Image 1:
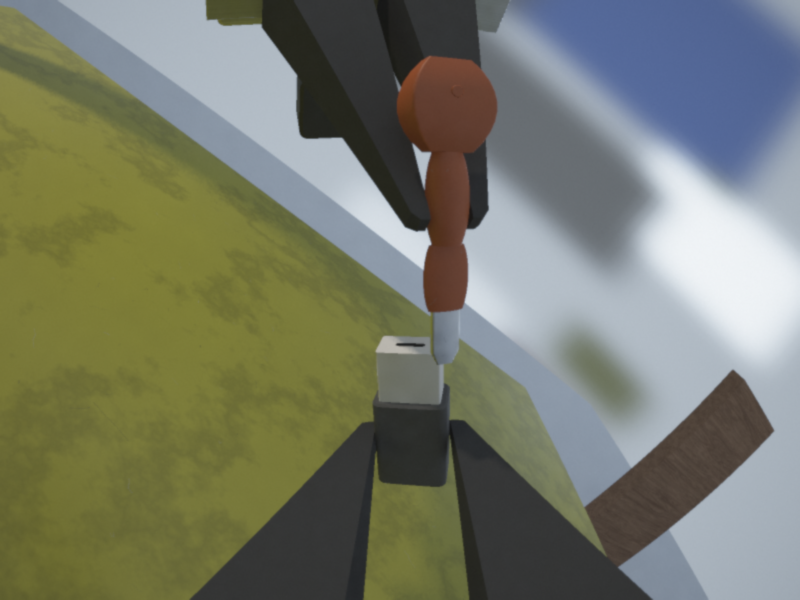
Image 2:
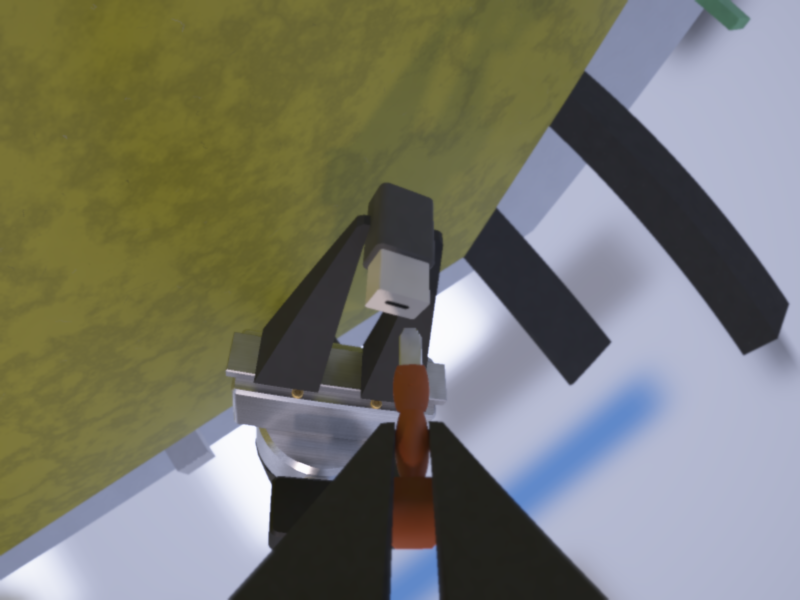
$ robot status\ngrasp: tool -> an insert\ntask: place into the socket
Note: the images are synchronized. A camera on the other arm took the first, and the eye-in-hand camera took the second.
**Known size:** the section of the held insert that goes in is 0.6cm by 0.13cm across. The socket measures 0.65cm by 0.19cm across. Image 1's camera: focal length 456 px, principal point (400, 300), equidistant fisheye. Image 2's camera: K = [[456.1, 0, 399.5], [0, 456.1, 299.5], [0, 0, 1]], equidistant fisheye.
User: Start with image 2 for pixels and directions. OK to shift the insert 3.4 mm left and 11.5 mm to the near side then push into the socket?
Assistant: Not yet. Swing the insert's rear end 2° left, pivoting on its tip. Roll it 27° clockwise, as seen from its rear end. Then make that move, and slide it straight in.
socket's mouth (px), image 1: (410, 344)
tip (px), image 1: (444, 363)
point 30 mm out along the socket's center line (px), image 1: (405, 204)
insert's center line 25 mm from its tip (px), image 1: (446, 235)
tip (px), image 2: (409, 328)
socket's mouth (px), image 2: (397, 305)
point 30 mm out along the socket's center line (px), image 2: (392, 423)
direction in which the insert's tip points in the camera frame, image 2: [-0.01, -0.84, 0.54]
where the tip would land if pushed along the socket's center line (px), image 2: (409, 327)
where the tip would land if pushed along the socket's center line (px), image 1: (444, 364)

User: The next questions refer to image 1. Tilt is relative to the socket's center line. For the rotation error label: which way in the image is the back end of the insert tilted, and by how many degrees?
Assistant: Right, 2°

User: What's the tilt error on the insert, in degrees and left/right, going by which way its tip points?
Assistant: 2° left
